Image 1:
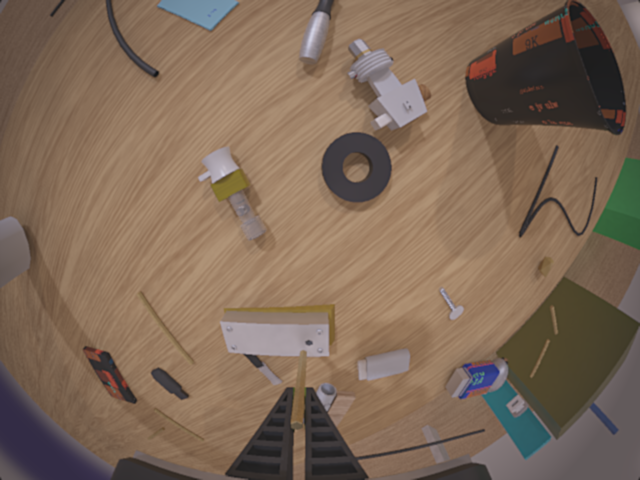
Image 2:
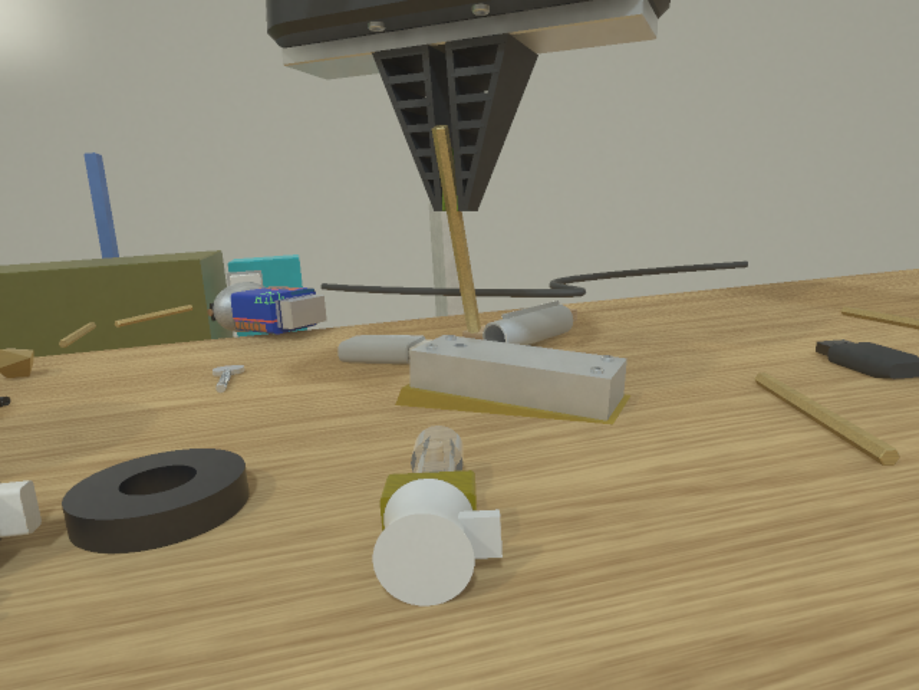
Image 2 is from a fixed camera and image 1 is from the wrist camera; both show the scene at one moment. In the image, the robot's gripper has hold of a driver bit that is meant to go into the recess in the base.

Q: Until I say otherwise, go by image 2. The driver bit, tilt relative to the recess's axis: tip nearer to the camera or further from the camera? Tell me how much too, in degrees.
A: further, 17°
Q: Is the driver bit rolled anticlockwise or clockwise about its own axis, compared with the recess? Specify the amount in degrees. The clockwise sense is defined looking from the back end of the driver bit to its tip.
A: Hard to tell from this view: somewhere between 25° clockwise and 12° anticlockwise. A closer look or another angle would help.
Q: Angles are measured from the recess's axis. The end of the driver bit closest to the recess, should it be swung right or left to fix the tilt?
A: It should be swung left.
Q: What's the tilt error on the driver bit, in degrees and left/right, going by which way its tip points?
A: 10° right
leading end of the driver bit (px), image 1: [303, 352]
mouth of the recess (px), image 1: [308, 342]
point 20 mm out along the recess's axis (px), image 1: [307, 364]
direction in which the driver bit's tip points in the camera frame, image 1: [-0.03, 0.04, 1.00]
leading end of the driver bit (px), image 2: [474, 330]
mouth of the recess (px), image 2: [460, 345]
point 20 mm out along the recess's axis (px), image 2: [461, 290]
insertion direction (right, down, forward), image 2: [-0.02, 0.97, 0.25]
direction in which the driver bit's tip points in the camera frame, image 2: [0.16, 0.85, 0.50]
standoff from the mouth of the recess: 0.0051 m
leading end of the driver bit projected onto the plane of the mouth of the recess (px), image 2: [473, 344]
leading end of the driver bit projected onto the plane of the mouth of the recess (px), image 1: [304, 347]
